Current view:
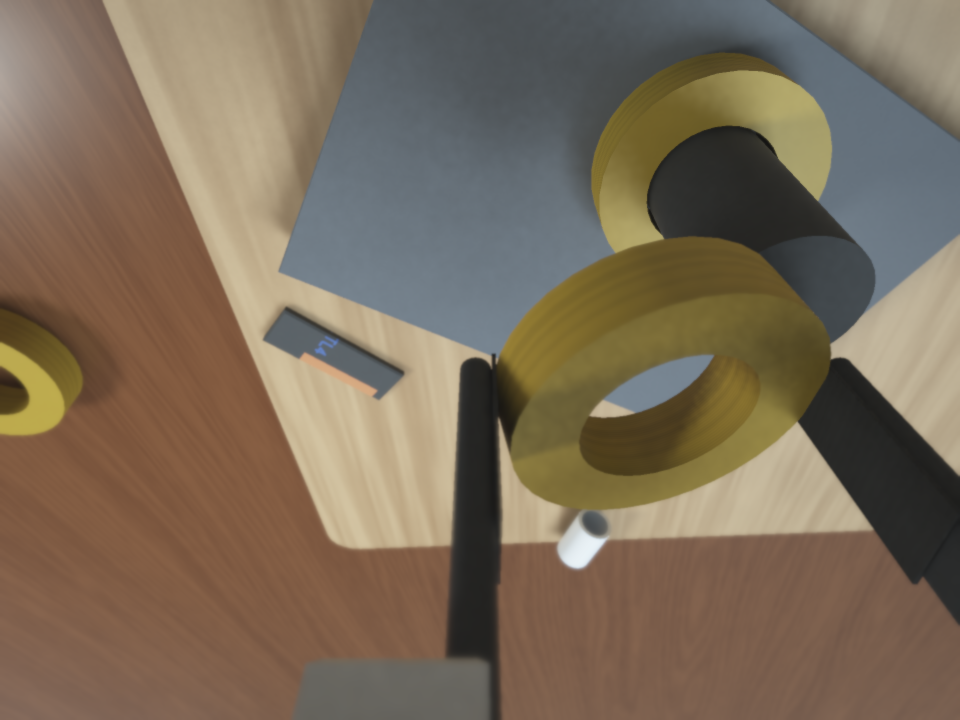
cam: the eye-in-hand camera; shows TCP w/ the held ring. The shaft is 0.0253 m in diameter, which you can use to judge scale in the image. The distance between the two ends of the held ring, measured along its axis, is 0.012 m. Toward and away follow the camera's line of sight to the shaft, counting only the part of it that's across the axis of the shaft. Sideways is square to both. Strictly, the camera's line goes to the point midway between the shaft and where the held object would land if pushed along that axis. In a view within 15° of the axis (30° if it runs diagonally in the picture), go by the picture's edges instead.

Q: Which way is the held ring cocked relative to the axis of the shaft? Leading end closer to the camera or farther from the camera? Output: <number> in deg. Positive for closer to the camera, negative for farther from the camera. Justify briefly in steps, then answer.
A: If it were straight, the held ring would be seen about 44° from end-on
It's seen about 53° from end-on
Its tail end leans 53 - 44 = 9° farther from the camera, so its leading end points closer to the camera
Answer: 9

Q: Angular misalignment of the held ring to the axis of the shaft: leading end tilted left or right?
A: left

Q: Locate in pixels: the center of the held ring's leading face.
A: (637, 362)

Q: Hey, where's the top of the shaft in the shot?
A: (788, 306)

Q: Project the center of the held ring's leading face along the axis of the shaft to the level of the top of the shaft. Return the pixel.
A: (630, 338)

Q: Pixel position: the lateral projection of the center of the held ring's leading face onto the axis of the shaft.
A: (804, 329)
